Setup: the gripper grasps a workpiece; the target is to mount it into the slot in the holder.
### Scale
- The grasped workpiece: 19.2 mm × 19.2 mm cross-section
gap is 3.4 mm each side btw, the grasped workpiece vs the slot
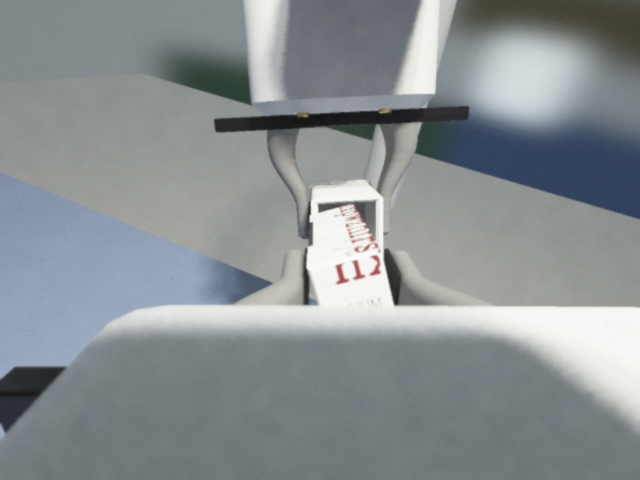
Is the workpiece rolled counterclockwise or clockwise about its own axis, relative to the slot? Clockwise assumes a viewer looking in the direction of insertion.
Counterclockwise

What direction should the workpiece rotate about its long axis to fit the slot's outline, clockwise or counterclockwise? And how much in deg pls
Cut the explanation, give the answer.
12 degrees clockwise

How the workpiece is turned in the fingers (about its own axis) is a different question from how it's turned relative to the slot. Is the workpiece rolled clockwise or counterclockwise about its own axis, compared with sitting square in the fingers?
Counterclockwise

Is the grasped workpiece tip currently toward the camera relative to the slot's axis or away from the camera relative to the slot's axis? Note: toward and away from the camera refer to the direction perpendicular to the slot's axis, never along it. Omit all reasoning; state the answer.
Toward

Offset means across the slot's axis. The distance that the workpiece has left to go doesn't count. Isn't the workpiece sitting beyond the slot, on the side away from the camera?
No

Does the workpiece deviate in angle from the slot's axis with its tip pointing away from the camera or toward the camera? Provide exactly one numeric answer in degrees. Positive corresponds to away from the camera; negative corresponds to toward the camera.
2

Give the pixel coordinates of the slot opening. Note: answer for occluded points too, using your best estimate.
(347, 231)

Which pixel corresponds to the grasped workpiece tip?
(336, 230)

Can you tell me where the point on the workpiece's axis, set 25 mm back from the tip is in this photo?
(340, 246)

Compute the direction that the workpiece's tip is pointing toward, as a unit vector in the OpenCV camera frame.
[-0.01, -0.27, 0.96]

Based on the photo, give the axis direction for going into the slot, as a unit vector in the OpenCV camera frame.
[-0.02, -0.30, 0.95]

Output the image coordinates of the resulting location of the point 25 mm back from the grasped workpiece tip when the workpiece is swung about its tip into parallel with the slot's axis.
(341, 248)

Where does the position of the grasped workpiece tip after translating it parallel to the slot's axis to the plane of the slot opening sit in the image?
(336, 228)
